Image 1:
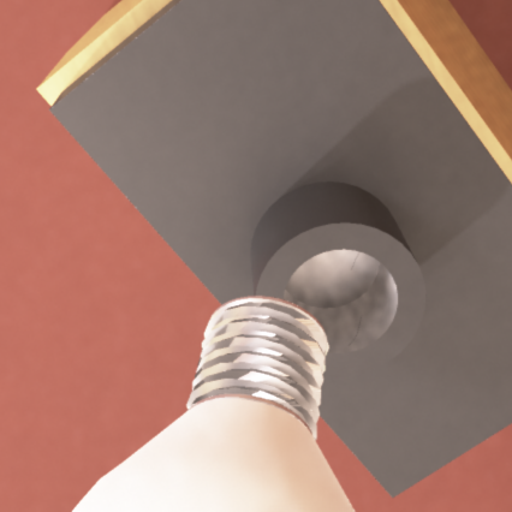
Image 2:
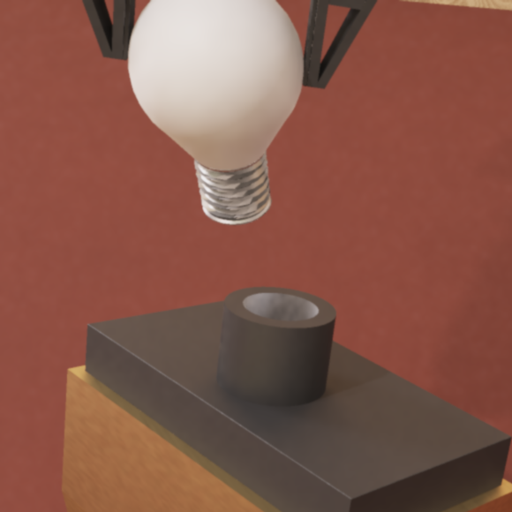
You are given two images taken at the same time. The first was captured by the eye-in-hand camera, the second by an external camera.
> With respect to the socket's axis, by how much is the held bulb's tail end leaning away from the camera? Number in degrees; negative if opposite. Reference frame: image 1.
+20.9
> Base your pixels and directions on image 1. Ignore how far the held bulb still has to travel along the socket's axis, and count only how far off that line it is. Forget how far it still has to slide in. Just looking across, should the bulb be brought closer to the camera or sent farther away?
farther away
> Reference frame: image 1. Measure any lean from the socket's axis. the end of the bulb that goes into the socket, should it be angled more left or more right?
left
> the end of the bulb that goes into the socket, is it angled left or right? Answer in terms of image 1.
right
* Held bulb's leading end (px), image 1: [267, 333]
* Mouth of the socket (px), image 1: [340, 302]
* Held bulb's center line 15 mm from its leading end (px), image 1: [245, 448]
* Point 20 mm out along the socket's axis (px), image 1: [362, 379]
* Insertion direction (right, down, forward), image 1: [0.00, -0.36, 0.93]
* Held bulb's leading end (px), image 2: [237, 205]
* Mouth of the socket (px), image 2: [280, 306]
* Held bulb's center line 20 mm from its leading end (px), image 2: [225, 121]
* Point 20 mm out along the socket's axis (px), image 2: [292, 212]
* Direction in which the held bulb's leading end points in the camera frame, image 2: [-0.02, 0.71, 0.71]
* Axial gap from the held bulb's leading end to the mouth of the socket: 18.7 mm
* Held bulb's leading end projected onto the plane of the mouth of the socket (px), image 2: [228, 292]
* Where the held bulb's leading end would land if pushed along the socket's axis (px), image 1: [260, 267]
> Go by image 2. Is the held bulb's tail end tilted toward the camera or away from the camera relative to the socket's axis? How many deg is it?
24.0 degrees toward
